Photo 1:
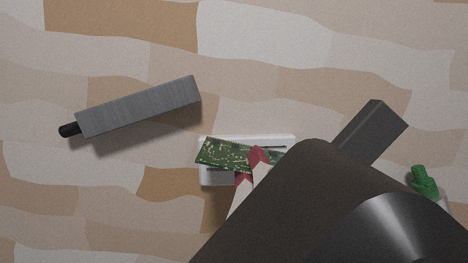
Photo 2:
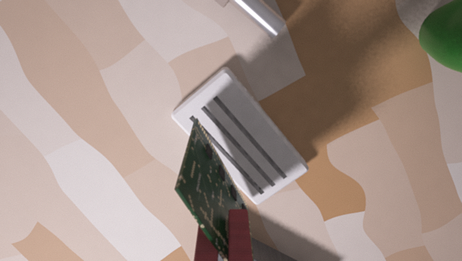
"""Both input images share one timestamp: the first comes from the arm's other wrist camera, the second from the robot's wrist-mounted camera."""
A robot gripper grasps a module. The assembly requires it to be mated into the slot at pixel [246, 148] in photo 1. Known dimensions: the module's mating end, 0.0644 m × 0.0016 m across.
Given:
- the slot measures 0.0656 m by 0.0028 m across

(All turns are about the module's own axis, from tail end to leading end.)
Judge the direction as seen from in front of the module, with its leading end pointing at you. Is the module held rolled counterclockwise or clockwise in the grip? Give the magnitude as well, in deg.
27 deg clockwise

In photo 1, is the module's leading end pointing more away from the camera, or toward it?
Away

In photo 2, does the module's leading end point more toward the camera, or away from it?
Away
